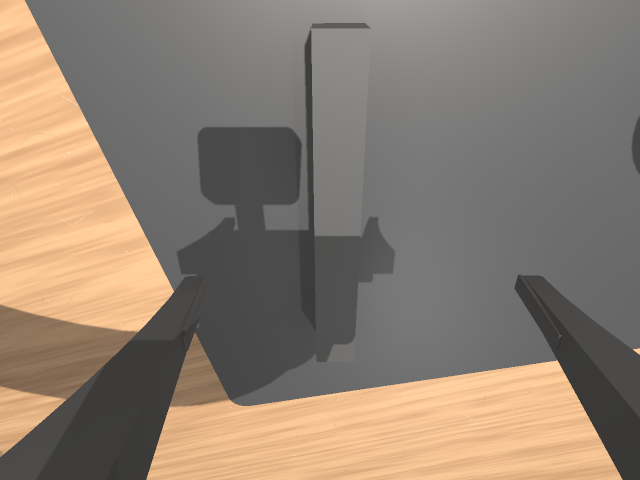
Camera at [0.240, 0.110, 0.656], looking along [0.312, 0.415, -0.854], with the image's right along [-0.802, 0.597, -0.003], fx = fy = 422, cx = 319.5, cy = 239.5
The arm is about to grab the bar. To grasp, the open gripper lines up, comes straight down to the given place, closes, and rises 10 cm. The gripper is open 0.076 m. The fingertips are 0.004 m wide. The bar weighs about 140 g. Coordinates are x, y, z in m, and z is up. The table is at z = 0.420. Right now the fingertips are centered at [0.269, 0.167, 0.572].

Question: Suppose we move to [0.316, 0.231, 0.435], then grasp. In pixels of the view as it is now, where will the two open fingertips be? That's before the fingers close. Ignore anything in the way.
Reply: [278, 251] and [399, 251]

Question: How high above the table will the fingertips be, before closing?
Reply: 0.015 m

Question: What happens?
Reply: It's held firmly, and lifts cleanly.

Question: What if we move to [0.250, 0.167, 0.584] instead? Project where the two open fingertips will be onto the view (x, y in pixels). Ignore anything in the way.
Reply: [265, 273] and [626, 273]

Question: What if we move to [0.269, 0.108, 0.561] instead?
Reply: [29, 75] and [384, 73]
